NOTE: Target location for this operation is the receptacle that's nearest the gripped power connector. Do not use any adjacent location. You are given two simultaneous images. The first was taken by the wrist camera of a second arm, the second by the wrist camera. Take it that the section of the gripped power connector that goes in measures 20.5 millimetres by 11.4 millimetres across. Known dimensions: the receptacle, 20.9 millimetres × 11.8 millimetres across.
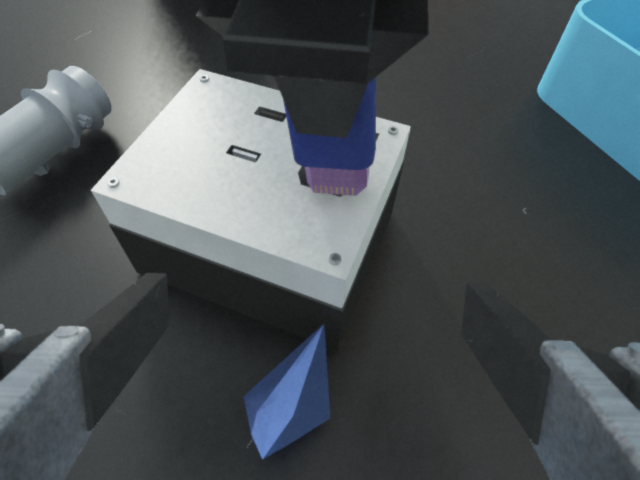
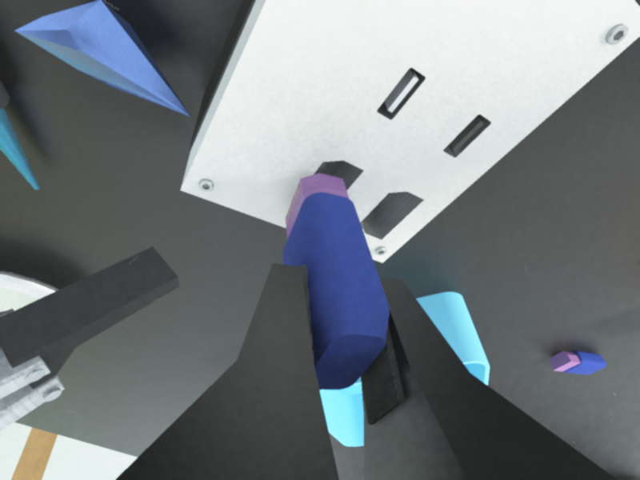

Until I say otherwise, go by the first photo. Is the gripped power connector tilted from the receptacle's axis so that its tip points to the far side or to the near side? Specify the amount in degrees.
Near side, 1.9°
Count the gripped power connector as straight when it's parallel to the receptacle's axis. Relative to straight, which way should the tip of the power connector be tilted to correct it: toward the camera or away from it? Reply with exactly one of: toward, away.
away
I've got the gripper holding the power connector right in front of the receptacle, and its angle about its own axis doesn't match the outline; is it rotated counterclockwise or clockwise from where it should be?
It's rotated 11.2° counterclockwise from where it should be.
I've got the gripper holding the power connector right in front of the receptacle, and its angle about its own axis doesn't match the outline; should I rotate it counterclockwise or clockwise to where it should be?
Rotate it 11.2° clockwise.
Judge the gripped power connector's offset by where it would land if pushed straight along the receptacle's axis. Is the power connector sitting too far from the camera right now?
No
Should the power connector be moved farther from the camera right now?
Yes
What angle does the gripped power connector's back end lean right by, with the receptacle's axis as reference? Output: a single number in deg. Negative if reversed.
-6.4
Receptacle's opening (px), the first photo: (326, 178)
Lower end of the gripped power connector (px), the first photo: (337, 182)
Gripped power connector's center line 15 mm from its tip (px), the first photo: (334, 149)
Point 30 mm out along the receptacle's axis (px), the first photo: (329, 111)
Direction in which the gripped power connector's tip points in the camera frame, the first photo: [0.10, 0.61, 0.79]
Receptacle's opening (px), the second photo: (326, 188)
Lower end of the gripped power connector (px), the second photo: (311, 202)
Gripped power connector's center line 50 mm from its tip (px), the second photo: (342, 358)
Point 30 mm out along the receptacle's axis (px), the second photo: (337, 270)
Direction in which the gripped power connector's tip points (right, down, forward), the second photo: [-0.14, -0.67, 0.73]
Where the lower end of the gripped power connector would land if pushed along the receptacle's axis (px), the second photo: (310, 196)
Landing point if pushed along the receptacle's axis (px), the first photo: (337, 187)
